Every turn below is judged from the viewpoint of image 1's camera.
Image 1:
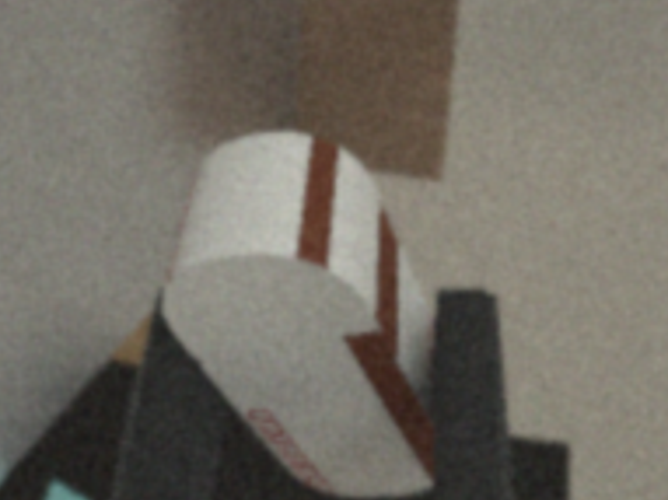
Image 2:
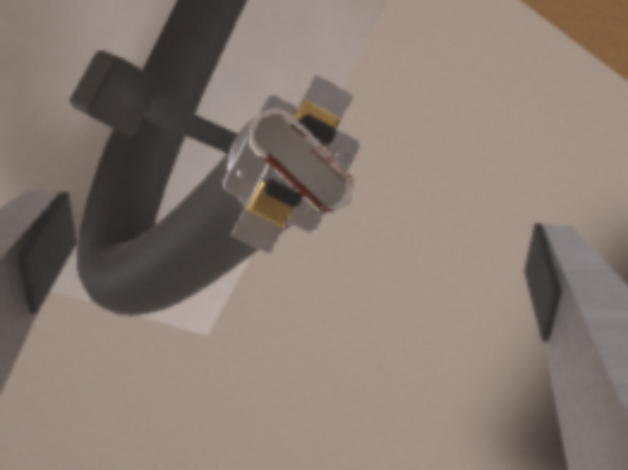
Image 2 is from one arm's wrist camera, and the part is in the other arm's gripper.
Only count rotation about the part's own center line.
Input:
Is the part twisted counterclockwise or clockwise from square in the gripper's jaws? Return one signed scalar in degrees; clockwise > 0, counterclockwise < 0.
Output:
-16
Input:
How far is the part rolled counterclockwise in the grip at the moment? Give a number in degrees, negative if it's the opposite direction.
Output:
16
